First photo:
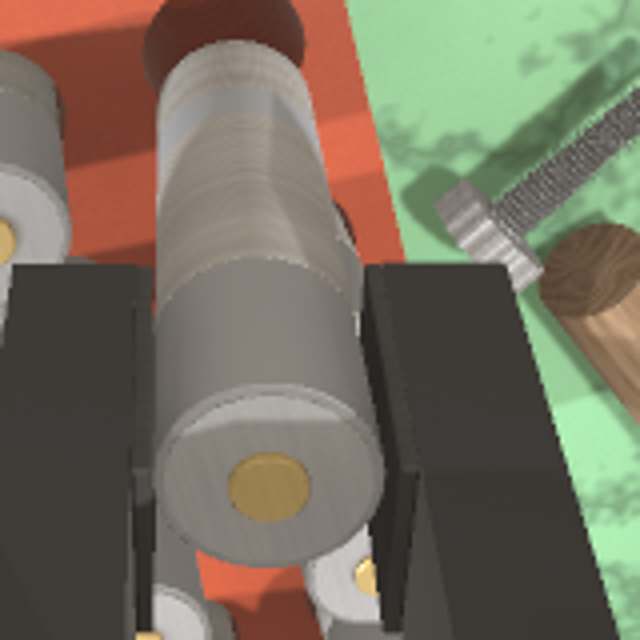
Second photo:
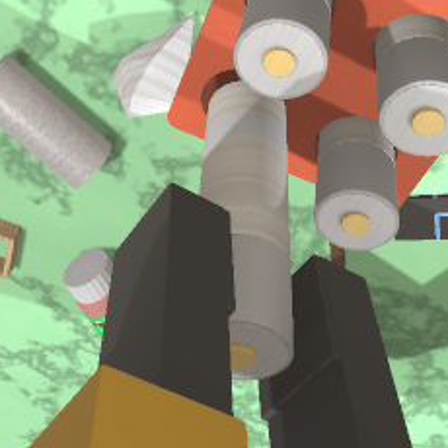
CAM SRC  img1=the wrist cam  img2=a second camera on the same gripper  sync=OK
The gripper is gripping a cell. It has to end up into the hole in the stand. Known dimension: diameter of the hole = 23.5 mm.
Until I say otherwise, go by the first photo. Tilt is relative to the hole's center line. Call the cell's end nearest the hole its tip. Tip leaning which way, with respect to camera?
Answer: Away from the camera.

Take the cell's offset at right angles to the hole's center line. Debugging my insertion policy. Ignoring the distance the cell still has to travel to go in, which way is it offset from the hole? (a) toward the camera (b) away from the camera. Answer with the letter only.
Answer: b

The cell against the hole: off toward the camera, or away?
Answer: away

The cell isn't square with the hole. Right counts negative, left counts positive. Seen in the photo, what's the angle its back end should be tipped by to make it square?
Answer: -7°
